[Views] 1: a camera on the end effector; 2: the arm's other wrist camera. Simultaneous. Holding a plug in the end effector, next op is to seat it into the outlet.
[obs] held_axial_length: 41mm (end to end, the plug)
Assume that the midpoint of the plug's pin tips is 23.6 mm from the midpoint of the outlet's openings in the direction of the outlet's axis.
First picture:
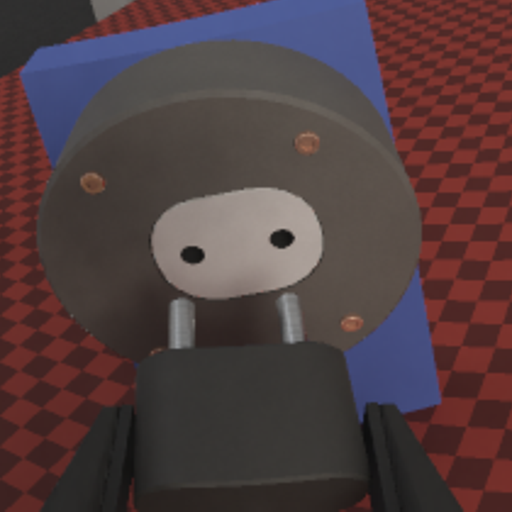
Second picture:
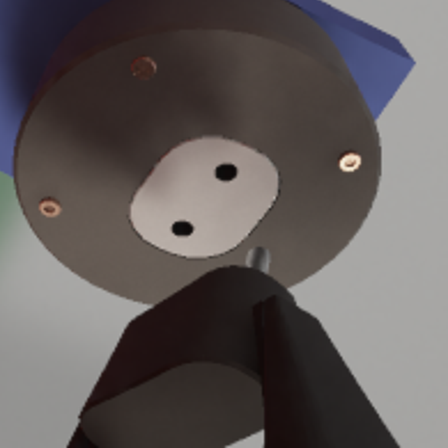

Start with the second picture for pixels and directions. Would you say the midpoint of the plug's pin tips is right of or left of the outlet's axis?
right
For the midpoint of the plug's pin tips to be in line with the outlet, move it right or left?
left
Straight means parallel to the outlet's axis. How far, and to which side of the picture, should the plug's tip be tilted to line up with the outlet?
12° to the left
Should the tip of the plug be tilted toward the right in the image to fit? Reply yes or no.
no
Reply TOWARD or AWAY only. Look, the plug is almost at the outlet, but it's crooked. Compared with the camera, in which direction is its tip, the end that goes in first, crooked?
AWAY
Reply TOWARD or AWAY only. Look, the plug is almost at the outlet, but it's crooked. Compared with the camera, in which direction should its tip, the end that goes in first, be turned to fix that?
TOWARD
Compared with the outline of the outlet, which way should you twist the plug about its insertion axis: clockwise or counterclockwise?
Twist it counterclockwise.
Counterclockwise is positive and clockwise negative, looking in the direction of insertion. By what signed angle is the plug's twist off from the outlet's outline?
-14°
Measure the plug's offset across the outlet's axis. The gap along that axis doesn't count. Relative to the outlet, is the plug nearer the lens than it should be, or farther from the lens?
Farther
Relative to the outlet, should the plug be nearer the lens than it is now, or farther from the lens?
Nearer
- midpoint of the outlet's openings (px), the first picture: (237, 247)
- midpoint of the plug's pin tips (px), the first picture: (235, 301)
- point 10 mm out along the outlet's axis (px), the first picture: (237, 275)
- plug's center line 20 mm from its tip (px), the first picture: (243, 392)
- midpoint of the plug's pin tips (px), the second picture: (224, 278)
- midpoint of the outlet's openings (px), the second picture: (203, 201)
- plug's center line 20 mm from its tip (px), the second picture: (203, 339)
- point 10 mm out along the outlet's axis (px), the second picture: (204, 228)
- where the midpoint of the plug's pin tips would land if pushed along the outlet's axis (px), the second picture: (219, 210)
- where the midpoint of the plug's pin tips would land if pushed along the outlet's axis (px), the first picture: (235, 230)
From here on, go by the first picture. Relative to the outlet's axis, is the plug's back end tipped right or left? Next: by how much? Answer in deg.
4° right
